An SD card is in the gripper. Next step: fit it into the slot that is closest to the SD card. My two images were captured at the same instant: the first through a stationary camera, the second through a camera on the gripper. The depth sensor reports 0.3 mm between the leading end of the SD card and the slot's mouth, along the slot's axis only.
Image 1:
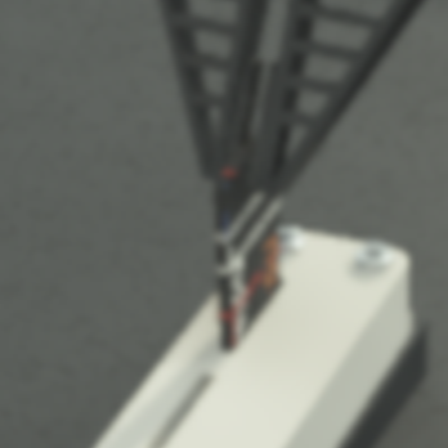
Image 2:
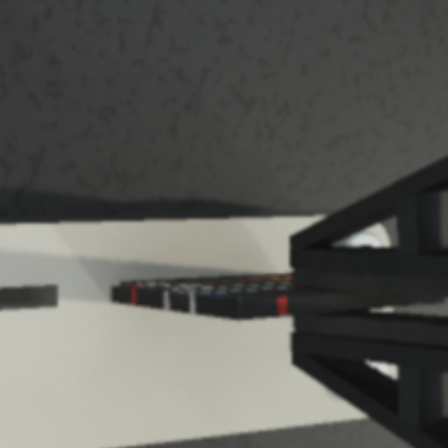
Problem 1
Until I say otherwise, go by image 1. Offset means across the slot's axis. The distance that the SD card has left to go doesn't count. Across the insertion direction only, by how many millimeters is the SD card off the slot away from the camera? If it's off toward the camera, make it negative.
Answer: -1.5 mm
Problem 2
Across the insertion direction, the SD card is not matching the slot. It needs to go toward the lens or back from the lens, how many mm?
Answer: Back from the lens, 1.5 mm.
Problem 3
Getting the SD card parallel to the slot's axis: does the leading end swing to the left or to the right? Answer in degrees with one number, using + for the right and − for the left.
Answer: 1
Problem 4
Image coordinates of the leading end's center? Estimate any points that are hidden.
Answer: x=250, y=316
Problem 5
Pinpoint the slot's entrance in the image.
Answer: x=254, y=313
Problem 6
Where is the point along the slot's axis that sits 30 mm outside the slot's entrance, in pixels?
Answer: x=247, y=158
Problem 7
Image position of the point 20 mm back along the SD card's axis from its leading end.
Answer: x=247, y=214
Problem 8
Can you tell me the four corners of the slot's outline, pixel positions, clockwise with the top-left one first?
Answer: x=273, y=276, x=288, y=279, x=235, y=351, x=219, y=348
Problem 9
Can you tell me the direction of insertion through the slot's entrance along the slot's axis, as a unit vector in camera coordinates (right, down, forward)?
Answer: [0.10, 0.92, 0.37]
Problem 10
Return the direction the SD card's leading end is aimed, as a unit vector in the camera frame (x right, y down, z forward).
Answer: [0.09, 0.92, 0.38]
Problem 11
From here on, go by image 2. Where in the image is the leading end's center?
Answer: x=198, y=288
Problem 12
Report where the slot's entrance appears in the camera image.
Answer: x=209, y=287
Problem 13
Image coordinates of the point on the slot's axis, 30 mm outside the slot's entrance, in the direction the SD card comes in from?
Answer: x=349, y=294
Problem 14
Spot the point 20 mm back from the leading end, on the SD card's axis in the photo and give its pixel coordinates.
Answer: x=282, y=295
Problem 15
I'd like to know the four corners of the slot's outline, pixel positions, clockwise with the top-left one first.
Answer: x=119, y=281, x=292, y=272, x=293, y=293, x=120, y=303
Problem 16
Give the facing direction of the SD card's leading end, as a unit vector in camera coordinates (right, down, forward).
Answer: [-0.39, 0.04, 0.92]
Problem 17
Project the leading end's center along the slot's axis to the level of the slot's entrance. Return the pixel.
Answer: x=197, y=288
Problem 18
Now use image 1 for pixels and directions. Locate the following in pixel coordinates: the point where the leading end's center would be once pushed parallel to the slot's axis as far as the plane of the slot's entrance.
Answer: x=250, y=318
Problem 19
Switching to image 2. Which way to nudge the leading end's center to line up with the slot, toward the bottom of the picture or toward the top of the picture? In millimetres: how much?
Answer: 0.1 mm up
